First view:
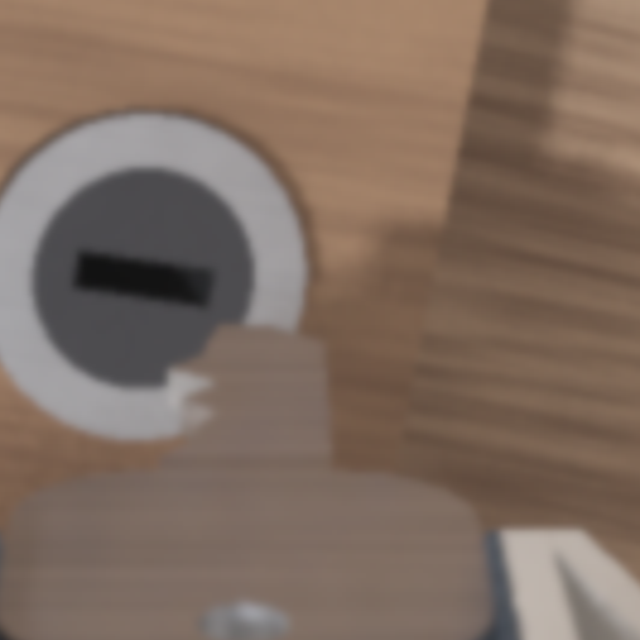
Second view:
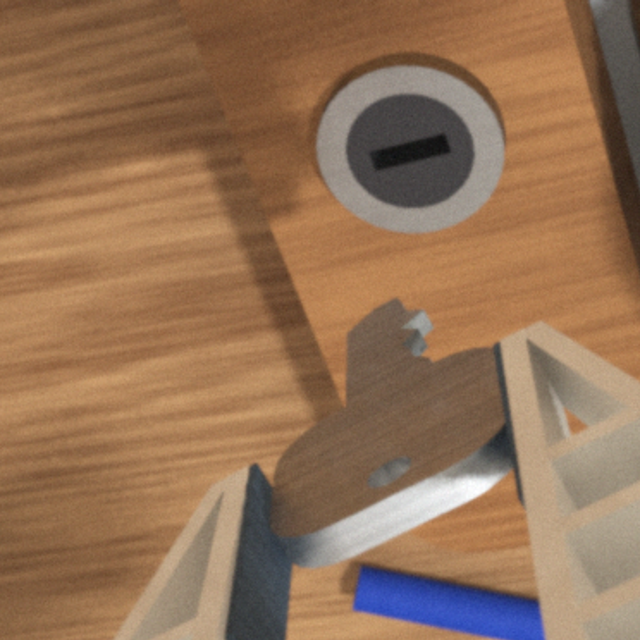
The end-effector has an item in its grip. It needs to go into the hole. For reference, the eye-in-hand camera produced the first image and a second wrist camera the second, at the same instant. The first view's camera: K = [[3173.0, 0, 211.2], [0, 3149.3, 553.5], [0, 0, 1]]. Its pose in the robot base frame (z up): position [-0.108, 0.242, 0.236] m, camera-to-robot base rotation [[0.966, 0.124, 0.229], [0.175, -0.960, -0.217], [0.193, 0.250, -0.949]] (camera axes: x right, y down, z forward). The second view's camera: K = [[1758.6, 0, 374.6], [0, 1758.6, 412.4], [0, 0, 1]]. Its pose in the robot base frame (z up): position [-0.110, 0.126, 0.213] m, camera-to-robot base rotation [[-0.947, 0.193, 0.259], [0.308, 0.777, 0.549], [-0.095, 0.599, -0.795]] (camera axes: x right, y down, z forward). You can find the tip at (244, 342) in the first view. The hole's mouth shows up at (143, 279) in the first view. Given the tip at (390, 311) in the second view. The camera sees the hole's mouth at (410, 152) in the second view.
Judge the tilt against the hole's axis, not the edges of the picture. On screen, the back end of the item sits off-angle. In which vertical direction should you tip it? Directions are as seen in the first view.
Up

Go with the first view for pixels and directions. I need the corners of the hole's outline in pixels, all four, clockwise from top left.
(78, 249), (215, 269), (208, 308), (71, 288)

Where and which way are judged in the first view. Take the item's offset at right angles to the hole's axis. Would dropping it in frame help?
Yes

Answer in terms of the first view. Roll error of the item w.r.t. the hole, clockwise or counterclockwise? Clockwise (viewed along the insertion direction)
counterclockwise

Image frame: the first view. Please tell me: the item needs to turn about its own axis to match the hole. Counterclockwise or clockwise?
clockwise

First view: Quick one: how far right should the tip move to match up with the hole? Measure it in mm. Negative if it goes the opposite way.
0

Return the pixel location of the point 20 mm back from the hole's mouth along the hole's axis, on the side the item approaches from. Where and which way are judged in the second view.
(394, 243)

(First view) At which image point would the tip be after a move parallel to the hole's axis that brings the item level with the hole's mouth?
(148, 255)

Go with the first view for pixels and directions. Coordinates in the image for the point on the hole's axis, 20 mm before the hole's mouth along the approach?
(202, 335)

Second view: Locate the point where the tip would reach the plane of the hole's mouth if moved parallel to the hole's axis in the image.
(413, 164)

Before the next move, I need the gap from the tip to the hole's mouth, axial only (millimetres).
31

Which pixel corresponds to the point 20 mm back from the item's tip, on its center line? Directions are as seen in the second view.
(393, 388)

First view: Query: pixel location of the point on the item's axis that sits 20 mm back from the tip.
(243, 478)

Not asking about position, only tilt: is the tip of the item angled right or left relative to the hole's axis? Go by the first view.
right

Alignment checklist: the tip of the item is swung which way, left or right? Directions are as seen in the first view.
right
